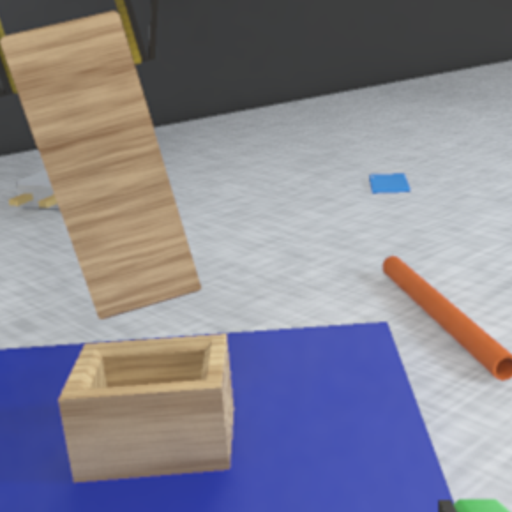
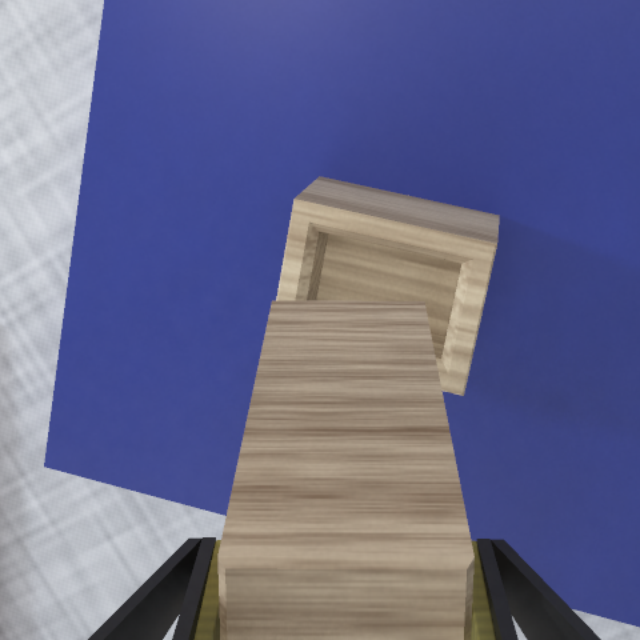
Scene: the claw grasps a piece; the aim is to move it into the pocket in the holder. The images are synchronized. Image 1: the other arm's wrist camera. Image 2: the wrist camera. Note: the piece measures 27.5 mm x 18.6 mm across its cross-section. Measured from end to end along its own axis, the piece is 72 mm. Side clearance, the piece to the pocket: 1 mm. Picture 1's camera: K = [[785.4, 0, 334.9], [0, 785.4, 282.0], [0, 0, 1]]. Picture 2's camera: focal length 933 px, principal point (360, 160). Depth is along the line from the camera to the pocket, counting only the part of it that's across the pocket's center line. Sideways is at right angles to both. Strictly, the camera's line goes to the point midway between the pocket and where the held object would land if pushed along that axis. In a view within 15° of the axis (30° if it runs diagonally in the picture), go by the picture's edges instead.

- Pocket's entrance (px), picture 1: (148, 363)
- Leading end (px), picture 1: (150, 296)
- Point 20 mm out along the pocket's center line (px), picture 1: (139, 296)
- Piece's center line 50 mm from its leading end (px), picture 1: (91, 115)
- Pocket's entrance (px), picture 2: (378, 298)
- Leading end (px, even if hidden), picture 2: (348, 346)
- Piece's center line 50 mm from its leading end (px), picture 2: (346, 511)
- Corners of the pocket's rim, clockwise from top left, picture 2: (317, 233), (461, 266), (440, 362), (299, 328)
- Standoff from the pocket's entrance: 18 mm
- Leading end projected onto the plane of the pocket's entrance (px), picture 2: (363, 313)
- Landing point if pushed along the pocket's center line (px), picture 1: (158, 356)

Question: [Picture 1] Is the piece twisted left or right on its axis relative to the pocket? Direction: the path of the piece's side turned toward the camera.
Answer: Right

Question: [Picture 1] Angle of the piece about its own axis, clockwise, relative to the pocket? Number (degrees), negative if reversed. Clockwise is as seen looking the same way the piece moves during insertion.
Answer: -10

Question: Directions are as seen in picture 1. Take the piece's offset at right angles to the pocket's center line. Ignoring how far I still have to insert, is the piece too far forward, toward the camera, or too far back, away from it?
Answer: It's too far back.

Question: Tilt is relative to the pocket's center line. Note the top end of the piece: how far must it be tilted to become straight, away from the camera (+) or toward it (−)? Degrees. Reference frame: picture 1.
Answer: -5°

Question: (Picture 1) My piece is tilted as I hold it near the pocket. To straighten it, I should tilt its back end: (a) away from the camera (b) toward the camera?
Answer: b

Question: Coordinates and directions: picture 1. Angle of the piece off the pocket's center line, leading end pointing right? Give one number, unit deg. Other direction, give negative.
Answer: 10

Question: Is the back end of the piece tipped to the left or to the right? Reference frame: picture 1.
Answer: left
